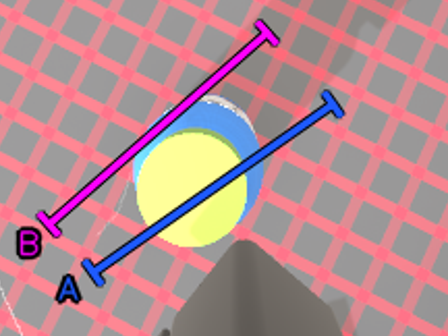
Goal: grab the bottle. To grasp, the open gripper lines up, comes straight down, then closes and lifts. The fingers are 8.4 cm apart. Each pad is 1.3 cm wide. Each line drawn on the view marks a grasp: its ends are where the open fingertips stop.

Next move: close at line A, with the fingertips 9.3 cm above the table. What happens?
It's held firmly, and lifts cleanly.
